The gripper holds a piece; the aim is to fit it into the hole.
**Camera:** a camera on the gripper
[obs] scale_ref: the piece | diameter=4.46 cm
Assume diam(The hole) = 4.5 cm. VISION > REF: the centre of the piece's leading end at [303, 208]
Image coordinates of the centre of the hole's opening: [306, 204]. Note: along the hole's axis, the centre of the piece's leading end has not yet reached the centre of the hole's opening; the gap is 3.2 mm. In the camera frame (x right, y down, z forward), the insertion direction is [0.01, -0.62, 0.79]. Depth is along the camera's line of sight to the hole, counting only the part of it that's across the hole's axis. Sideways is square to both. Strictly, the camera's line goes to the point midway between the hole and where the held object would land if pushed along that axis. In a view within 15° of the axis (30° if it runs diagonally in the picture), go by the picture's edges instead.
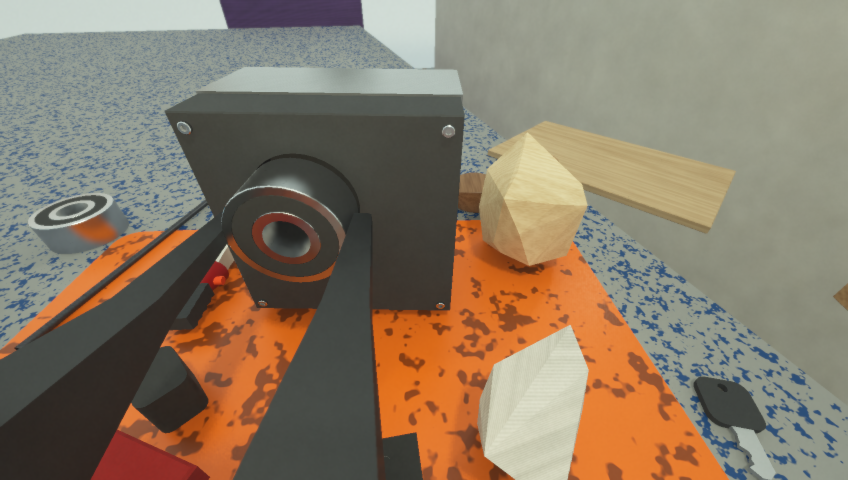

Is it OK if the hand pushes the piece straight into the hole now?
Yes. It's lined up and straight, so slide it straight in.
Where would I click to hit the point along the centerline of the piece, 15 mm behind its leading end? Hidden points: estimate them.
[291, 230]
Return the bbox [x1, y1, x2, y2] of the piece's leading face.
[247, 158, 358, 248]
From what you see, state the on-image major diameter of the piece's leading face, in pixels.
116
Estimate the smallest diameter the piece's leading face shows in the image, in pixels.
85
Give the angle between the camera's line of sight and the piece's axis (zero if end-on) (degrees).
39.0
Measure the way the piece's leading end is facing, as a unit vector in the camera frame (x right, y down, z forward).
[0.01, -0.63, 0.78]
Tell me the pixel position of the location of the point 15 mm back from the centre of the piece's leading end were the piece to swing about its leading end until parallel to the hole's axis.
[291, 229]
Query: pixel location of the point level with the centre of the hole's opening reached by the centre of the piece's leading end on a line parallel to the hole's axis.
[306, 203]
